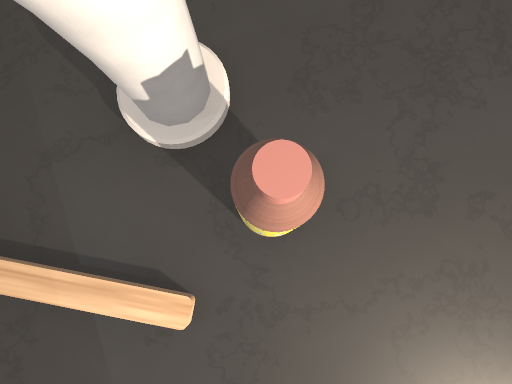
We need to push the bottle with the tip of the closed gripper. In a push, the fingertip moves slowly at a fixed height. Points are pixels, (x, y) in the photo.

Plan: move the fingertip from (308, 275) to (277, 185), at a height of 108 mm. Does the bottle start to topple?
Yes
